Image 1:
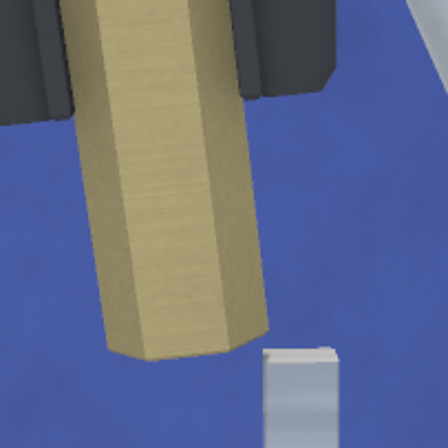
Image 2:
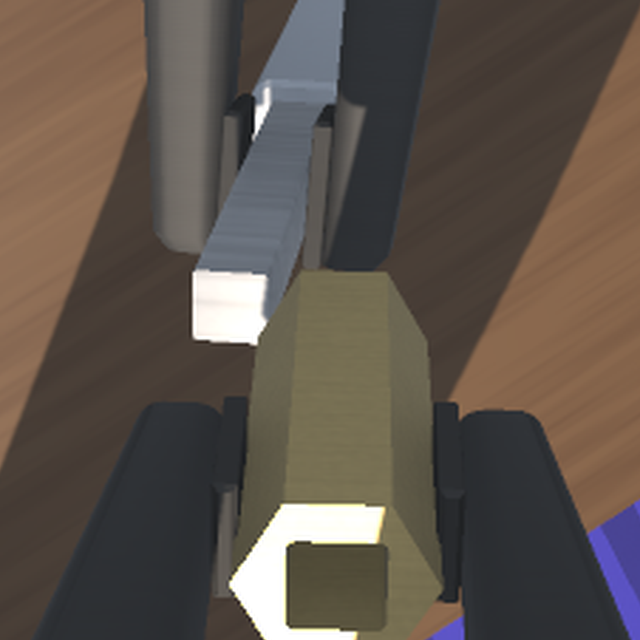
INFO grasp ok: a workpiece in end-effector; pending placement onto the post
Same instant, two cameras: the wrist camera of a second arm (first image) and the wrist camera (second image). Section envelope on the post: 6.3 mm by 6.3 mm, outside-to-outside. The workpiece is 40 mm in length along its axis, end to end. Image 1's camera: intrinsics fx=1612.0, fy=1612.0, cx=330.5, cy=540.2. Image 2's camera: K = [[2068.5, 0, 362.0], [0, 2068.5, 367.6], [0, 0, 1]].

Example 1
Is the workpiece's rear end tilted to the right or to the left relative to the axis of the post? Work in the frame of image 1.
Left

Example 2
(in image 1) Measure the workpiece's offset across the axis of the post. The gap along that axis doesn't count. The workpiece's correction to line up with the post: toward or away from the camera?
Toward

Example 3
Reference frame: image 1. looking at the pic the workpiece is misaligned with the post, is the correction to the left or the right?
to the right

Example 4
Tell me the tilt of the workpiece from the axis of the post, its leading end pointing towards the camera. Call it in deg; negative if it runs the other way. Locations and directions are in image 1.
-1
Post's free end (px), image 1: x=300, y=355
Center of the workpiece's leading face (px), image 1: x=189, y=343
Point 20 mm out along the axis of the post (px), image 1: x=299, y=116
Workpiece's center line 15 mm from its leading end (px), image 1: x=166, y=167
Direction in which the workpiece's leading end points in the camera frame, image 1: [0.10, 0.94, 0.32]
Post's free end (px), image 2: x=230, y=307
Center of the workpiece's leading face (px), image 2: x=342, y=337
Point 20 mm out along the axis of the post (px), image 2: x=186, y=415
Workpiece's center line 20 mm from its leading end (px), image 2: x=339, y=448
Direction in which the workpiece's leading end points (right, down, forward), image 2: [0.00, -0.42, 0.91]
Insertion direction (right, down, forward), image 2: [0.11, -0.43, 0.90]
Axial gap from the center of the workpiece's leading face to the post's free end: 0.8 mm
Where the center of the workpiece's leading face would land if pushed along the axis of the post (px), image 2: x=343, y=333
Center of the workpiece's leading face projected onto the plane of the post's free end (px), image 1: x=189, y=352
